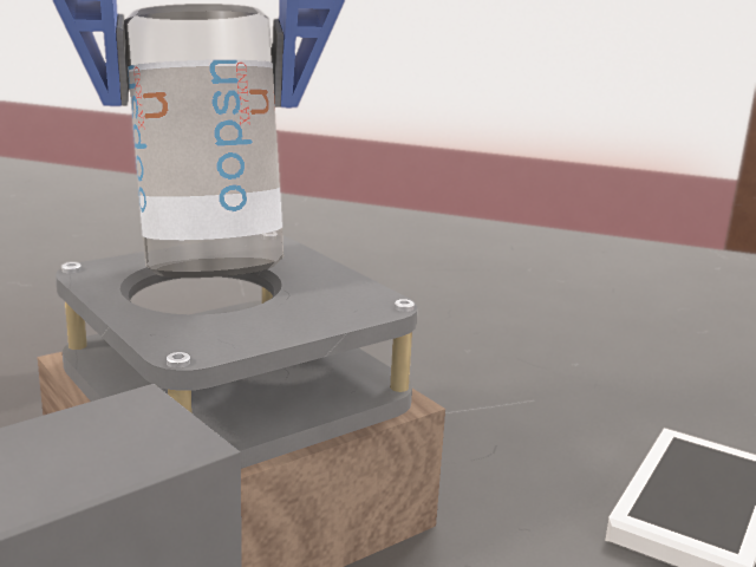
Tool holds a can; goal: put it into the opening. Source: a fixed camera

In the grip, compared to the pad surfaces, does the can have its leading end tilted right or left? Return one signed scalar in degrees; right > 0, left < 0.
3
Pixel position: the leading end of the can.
(216, 267)
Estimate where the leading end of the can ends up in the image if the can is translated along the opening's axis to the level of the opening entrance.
(216, 278)
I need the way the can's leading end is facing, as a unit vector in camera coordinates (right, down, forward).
[0.04, 0.98, 0.18]
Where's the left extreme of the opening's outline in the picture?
(128, 286)
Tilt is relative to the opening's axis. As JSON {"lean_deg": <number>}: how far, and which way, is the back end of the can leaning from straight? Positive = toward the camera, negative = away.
{"lean_deg": -11}
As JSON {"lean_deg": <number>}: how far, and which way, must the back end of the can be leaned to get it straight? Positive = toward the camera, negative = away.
{"lean_deg": 11}
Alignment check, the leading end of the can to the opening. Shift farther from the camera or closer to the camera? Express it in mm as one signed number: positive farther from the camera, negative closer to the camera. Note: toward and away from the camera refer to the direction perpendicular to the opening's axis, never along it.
-4.5
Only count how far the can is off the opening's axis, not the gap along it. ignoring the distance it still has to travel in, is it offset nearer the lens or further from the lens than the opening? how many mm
further from the lens, 4.5 mm
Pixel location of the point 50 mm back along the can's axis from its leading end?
(202, 79)
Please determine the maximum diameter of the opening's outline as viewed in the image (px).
146 px
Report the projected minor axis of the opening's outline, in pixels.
50 px
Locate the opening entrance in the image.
(202, 284)
